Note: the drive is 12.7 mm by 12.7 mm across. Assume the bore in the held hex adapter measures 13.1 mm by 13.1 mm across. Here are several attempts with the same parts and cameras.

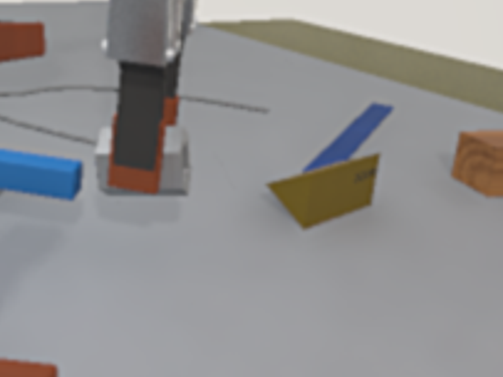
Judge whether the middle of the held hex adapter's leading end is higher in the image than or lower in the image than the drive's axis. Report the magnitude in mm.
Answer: 8.7 mm higher
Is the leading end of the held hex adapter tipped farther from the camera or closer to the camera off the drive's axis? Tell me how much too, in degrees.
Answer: 4 degrees farther
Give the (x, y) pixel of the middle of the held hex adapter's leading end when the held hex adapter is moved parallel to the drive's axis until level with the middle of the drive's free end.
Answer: (87, 159)
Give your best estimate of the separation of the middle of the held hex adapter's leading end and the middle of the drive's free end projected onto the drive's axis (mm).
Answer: 7.1

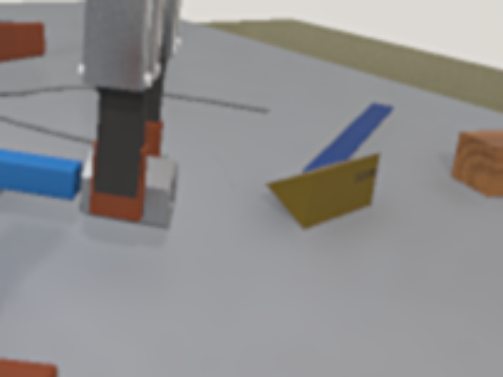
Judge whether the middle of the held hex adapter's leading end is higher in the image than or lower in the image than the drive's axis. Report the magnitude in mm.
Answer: 0.0 mm
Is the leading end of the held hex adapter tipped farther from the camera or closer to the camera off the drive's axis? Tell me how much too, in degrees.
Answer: 0 degrees
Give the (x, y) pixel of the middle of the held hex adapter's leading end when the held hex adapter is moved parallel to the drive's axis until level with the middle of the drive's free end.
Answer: (78, 180)
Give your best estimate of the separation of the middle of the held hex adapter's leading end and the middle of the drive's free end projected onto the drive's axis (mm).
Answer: 4.0

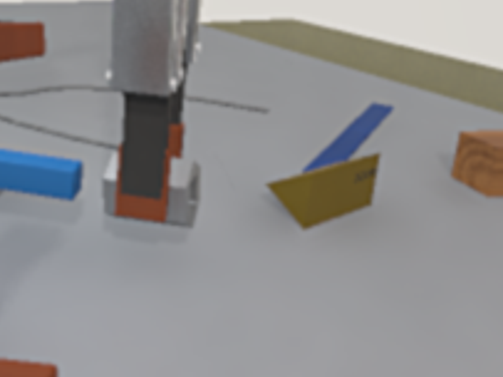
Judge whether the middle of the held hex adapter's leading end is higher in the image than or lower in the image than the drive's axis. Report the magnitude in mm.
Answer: 0.5 mm higher
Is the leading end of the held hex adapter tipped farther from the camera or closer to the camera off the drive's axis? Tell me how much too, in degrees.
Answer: 8 degrees farther
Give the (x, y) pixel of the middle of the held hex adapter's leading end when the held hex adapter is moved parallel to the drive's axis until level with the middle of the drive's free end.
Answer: (86, 180)
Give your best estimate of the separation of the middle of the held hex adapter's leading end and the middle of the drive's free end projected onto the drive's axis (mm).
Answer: 11.2

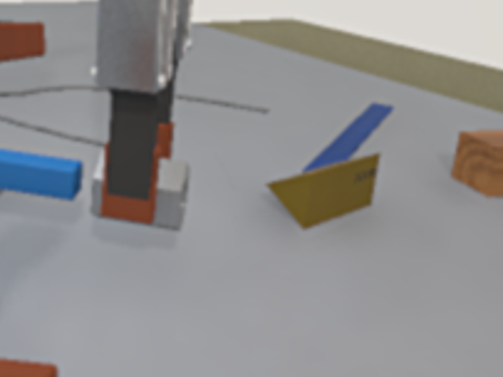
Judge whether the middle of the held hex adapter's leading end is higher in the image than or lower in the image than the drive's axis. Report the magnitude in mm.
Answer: 0.0 mm
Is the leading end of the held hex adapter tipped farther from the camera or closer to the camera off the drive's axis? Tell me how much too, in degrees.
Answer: 0 degrees
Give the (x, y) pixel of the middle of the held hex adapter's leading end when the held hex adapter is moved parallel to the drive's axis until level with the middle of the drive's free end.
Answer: (78, 180)
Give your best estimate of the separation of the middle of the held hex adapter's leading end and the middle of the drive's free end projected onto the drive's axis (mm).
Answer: 8.4

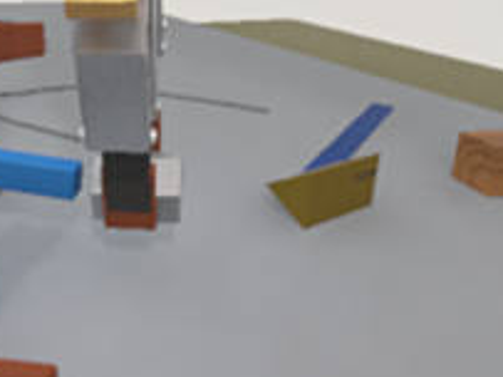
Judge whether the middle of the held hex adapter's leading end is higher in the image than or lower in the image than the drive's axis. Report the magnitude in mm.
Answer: 0.3 mm lower
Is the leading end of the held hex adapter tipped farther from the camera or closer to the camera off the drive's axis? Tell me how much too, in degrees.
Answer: 4 degrees closer
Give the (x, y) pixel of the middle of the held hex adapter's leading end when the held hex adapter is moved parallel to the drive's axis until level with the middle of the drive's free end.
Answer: (79, 181)
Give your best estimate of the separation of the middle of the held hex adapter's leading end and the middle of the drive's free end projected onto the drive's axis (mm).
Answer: 6.8

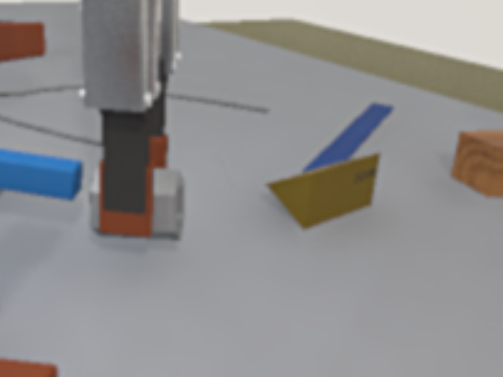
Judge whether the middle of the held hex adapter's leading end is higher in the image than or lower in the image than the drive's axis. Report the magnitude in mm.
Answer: 7.0 mm lower
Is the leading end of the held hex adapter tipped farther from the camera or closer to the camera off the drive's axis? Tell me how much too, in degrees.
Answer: 3 degrees farther
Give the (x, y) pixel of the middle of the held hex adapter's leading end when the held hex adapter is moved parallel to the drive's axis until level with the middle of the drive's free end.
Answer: (81, 199)
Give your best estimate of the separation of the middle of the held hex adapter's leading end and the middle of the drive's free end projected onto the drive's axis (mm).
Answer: 6.9
